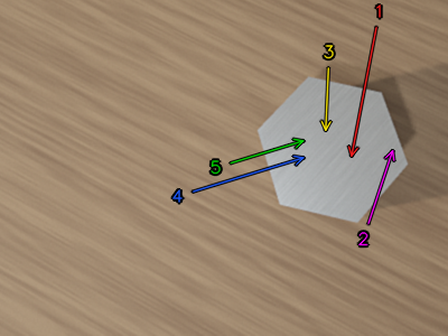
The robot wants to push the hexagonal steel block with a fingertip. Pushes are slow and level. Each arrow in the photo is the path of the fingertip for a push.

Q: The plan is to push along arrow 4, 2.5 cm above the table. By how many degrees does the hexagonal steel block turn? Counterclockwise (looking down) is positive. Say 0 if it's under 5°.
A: 0
